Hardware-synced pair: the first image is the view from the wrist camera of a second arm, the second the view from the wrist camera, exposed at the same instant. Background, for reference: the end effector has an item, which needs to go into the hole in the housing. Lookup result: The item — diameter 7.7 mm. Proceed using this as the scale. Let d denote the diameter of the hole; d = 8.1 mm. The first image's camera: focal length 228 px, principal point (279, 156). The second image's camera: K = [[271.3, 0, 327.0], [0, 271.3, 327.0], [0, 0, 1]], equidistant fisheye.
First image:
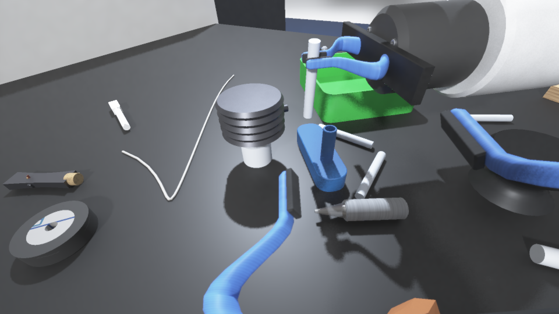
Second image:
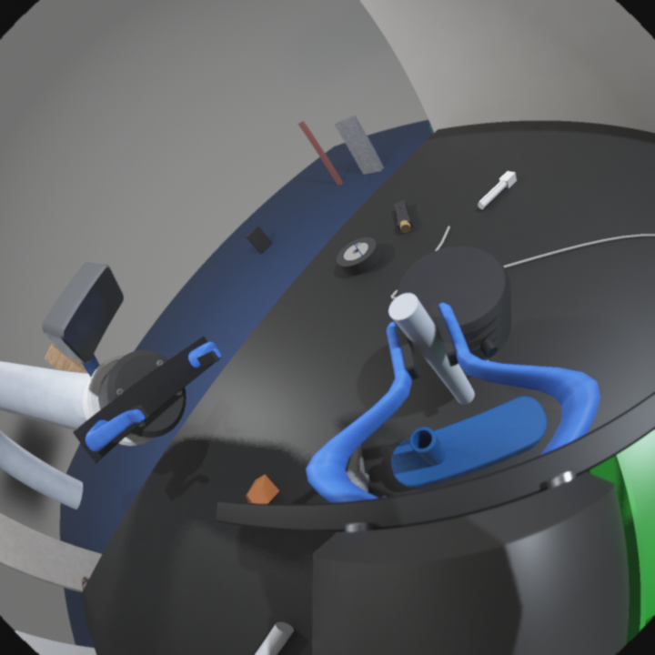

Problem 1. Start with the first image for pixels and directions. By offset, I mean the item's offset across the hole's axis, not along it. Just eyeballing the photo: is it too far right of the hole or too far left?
It's too far left.

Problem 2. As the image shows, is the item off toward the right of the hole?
No

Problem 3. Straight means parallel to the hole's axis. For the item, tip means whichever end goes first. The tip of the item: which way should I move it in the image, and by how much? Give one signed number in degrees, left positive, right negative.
-2.6°

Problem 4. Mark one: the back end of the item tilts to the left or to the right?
right

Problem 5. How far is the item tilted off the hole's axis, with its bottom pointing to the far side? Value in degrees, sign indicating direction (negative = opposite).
7.8

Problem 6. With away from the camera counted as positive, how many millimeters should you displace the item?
-16.3 mm

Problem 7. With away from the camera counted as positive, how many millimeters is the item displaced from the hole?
16.3 mm
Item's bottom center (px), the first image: (307, 115)
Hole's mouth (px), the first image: (330, 128)
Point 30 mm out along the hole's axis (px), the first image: (334, 92)
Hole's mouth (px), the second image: (422, 439)
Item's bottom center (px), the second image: (465, 395)
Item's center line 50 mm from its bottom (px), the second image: (421, 330)
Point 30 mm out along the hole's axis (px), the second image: (401, 415)
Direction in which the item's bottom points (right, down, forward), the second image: [0.62, 0.53, 0.58]
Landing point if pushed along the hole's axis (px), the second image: (465, 396)
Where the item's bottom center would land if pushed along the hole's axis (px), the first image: (307, 116)
